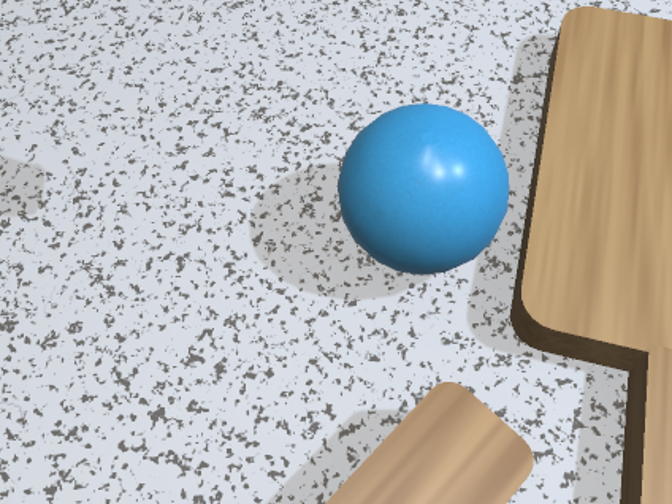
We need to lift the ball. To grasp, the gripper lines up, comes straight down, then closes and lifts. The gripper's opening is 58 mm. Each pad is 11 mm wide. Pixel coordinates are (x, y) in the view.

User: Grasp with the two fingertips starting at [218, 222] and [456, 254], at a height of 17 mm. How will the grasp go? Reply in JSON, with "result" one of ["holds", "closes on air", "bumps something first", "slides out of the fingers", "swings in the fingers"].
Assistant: {"result": "bumps something first"}
